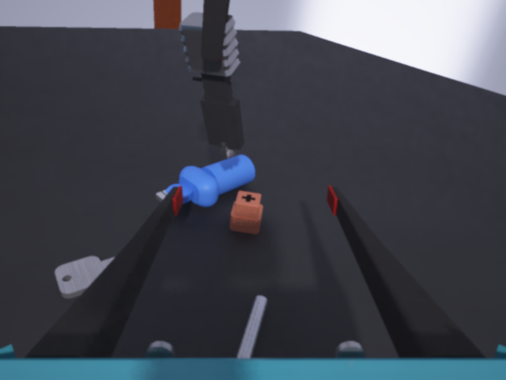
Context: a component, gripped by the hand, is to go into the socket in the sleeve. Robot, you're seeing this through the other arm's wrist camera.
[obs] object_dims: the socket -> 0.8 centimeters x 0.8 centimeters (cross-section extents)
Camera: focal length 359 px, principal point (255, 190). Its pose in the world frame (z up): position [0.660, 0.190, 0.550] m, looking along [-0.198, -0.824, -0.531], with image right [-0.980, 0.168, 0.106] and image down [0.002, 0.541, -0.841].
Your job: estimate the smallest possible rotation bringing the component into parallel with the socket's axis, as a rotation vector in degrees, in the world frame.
[13, -12, 0]
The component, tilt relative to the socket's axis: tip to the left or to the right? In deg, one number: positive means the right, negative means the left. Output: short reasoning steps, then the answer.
Tip at (228, 154)
50 mm back along its center line: (214, 67)
If it were straight, that would be at (235, 57)
The difference has a component of 18.8 px to the left
At about 2.26 px/mm, that's 18.8 / 2.26 = 8.3 mm
Its rear end leans asin(8.3 / 50) = 10° that way, so its tip points to the right
=> 10
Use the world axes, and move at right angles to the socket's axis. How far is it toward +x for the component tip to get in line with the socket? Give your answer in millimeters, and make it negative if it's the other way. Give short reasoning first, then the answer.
Move to the right ≈ 13.4 mm, along [-0.98, 0.18, 0.00]
Move further from the camera ≈ 3.4 mm, along [-0.18, -0.98, 0.00]
x: 13.4 × -0.98 + 3.4 × -0.18 = -13.7 mm
=> -13.7
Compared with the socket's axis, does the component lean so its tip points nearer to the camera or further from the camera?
Further
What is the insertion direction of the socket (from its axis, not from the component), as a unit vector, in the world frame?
[0.00, 0.00, -1.00]
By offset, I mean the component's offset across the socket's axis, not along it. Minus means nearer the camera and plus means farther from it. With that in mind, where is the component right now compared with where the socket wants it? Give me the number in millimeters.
-3.4 mm
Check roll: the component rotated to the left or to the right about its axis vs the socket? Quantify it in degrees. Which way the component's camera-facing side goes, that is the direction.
Unclear from this view: probably between 29° left and 5° right. I'd look again from closer, or from another side.
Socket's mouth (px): (248, 198)
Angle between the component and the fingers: 23°
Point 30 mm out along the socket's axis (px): (253, 152)
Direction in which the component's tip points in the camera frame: [0.07, 0.67, 0.74]
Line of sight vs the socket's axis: 57°
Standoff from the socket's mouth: 28.5 mm
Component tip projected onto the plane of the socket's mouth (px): (225, 199)
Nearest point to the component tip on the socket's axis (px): (253, 154)
